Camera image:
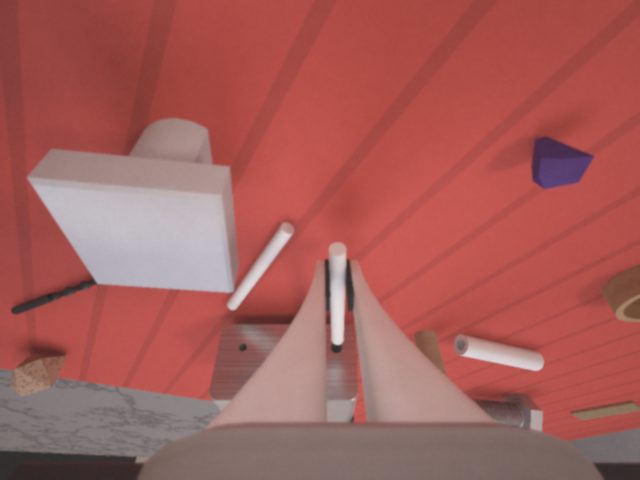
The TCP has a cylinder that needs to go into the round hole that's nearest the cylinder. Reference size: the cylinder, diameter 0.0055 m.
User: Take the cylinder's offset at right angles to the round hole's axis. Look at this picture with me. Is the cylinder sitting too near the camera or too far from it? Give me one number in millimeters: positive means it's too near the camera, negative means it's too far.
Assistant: +2.4 mm
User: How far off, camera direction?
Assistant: 2.4 mm too close to the camera.
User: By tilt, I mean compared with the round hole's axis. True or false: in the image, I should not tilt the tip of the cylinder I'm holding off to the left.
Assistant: False
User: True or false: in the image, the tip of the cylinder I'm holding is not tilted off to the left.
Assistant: True
